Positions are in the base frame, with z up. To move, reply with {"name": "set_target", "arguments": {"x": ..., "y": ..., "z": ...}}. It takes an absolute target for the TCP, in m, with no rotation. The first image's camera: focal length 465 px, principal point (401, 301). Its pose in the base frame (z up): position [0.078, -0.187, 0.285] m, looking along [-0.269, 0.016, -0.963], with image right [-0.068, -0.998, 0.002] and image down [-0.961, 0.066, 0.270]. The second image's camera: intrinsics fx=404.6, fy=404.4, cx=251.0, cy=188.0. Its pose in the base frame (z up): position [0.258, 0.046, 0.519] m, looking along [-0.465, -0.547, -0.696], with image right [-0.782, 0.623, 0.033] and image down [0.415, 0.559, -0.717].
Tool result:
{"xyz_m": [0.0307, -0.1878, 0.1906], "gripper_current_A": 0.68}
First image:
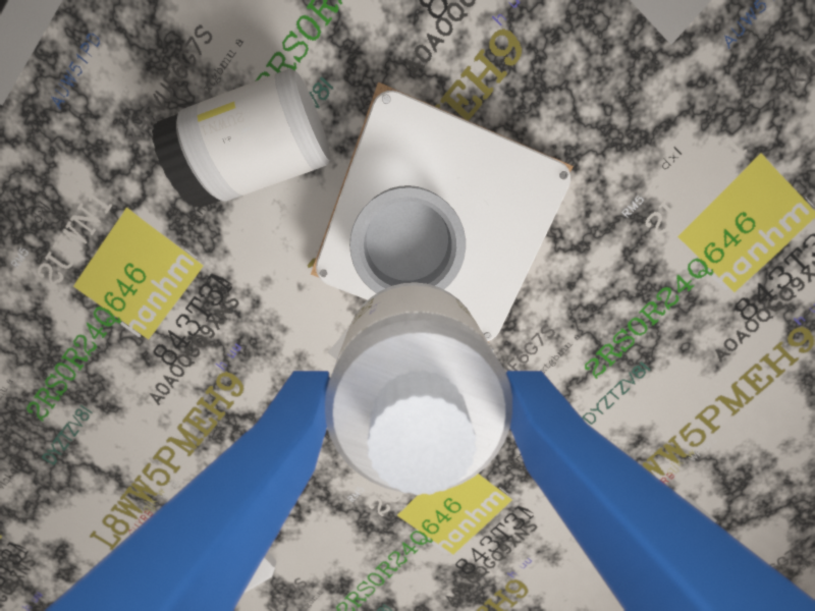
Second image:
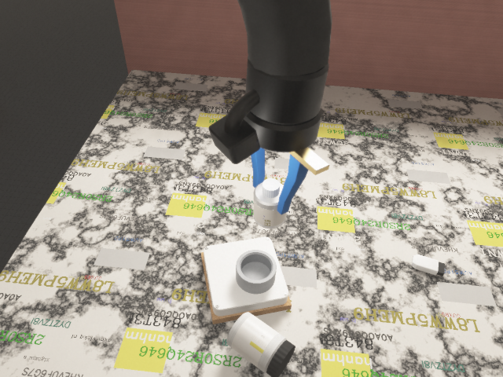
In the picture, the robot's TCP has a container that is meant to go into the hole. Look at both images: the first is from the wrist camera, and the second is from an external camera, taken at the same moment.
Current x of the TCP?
0.0307 m

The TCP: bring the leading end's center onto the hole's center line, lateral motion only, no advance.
{"name": "set_target", "arguments": {"x": 0.0463, "y": -0.1886, "z": 0.1906}}
